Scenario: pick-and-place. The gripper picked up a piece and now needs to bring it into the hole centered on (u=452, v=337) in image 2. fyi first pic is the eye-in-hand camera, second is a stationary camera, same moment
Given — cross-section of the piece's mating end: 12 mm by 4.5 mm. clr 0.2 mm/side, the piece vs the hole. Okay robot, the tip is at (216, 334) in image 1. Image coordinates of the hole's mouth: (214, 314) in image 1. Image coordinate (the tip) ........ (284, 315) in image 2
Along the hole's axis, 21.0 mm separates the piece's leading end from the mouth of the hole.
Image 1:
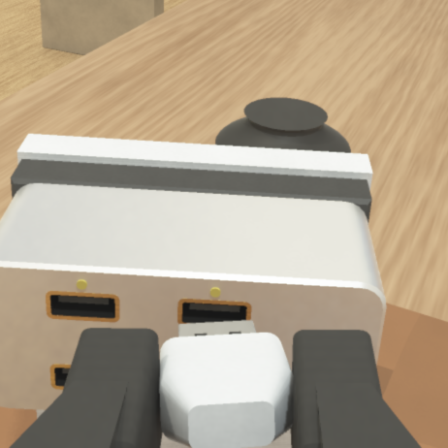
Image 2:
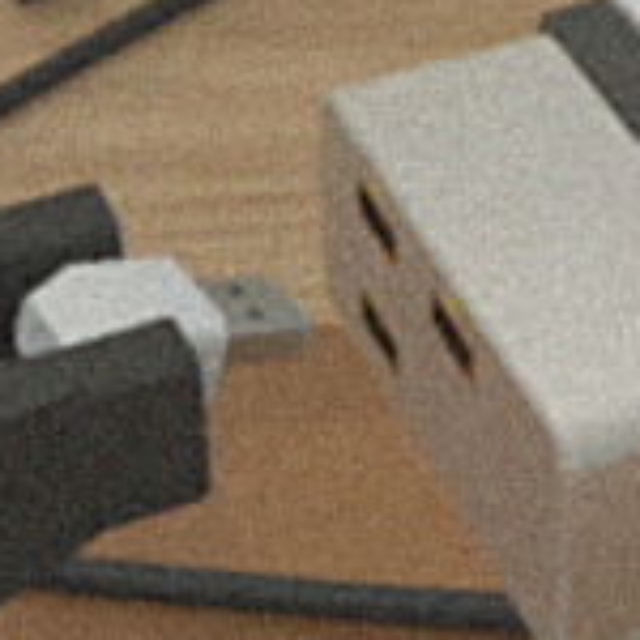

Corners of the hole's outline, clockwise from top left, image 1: (182, 301), (247, 305), (245, 326), (181, 322)
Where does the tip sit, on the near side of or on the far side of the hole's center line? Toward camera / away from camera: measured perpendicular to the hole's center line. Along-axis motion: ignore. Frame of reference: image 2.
Near side
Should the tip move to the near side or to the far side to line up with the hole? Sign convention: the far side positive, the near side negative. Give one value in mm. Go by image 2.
8.5
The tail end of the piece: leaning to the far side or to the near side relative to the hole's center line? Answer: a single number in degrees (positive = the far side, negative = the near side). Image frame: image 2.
-16
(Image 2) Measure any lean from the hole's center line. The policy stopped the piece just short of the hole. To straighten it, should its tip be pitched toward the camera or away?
Its tip should be pitched toward the camera.
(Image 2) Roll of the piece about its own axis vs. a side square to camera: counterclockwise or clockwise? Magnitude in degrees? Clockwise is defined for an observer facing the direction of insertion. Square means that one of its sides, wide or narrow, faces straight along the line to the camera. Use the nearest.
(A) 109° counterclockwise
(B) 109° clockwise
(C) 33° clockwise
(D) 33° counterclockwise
C
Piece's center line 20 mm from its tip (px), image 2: (124, 333)
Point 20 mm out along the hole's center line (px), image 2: (294, 388)
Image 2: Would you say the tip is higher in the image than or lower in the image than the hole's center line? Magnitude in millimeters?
8.4 mm higher
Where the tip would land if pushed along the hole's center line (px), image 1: (221, 262)
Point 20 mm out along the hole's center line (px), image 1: (208, 386)
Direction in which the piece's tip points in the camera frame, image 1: [-0.11, -0.16, 0.98]
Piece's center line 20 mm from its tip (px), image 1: (225, 389)
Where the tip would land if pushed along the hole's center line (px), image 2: (454, 263)
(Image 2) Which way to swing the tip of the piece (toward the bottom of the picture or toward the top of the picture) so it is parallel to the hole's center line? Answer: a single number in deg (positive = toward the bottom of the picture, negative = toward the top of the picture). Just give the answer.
-9
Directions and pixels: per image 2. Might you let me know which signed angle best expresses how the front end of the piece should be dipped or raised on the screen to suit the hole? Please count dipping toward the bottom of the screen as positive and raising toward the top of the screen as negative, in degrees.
-9°
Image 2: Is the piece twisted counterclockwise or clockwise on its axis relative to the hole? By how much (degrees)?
4° counterclockwise
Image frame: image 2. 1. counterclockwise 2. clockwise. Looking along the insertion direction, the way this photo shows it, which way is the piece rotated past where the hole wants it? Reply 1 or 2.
1
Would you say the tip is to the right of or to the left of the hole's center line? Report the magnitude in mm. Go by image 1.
0.6 mm right
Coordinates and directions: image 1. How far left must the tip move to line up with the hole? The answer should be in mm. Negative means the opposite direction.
0.6
